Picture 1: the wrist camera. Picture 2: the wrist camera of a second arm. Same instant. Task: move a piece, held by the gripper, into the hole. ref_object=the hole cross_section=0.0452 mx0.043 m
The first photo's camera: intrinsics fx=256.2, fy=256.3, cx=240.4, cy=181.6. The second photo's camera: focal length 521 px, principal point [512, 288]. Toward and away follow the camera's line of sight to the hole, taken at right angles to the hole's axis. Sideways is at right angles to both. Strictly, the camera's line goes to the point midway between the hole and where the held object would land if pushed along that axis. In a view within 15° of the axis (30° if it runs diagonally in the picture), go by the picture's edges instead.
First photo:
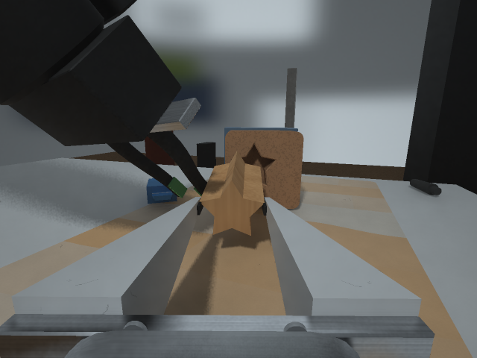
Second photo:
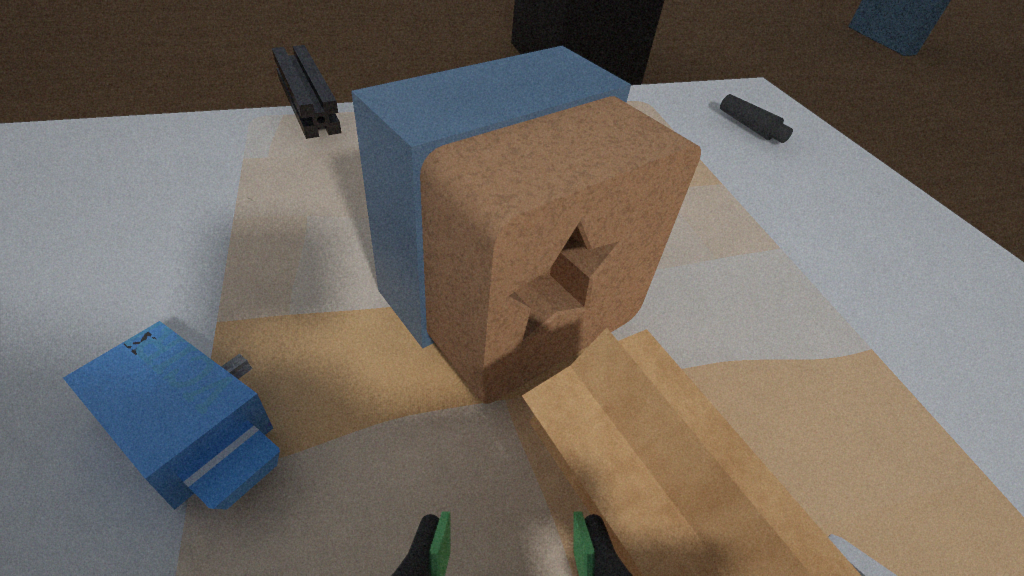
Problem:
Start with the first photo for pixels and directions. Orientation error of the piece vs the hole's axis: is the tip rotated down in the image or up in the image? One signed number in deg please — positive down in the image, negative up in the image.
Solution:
-8
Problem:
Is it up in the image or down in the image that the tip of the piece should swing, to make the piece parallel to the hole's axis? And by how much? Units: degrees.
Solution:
8° down
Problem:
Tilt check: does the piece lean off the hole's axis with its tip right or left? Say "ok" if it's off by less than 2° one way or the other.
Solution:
right
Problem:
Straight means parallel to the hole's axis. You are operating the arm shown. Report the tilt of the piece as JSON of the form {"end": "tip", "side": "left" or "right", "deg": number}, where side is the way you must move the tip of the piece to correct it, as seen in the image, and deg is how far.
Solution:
{"end": "tip", "side": "left", "deg": 3}
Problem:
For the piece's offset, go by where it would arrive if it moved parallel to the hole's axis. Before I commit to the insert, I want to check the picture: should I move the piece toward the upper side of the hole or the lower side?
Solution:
Move it toward the upper side in the picture.
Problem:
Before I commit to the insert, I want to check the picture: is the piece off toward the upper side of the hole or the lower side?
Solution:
It's off toward the lower side in the picture.
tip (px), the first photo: [237, 173]
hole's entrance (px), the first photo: [253, 167]
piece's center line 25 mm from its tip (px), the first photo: [235, 183]
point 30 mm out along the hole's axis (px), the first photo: [255, 172]
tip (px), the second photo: [581, 372]
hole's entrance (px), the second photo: [565, 285]
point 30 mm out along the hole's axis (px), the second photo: [634, 350]
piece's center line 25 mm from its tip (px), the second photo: [641, 451]
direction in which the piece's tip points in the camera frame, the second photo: [-0.54, -0.72, 0.45]
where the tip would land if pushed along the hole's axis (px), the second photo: [521, 310]
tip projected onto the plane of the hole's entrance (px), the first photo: [237, 168]
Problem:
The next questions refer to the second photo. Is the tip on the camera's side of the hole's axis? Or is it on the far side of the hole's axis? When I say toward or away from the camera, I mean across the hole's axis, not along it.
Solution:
camera's side
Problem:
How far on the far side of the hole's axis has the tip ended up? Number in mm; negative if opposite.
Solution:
-9.0
